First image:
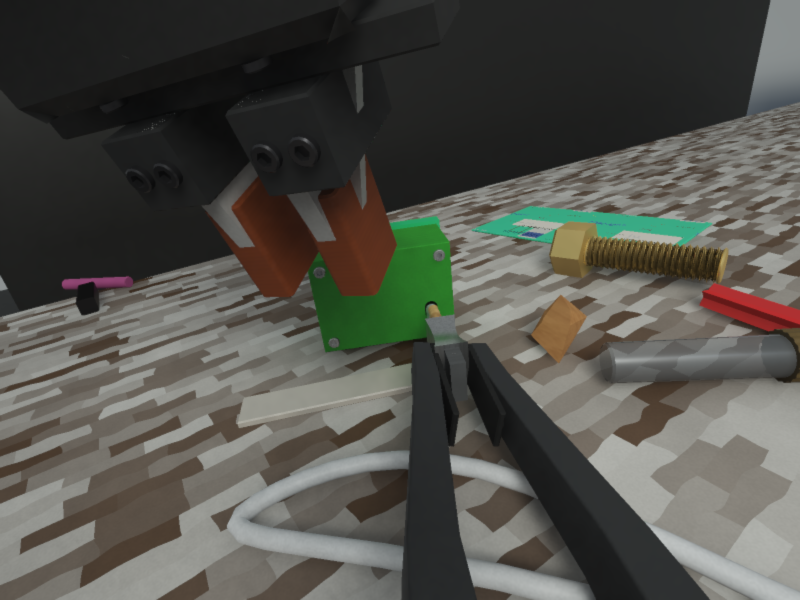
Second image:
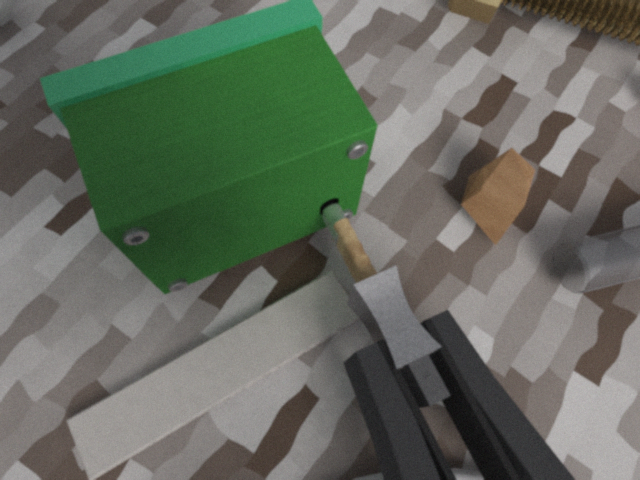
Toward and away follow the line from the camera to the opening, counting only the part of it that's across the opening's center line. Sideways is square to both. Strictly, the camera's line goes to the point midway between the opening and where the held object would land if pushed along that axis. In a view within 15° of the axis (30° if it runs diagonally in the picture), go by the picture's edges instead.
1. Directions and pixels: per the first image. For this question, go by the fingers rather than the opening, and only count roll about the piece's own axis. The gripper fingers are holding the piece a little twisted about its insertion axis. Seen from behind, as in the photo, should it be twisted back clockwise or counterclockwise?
Clockwise
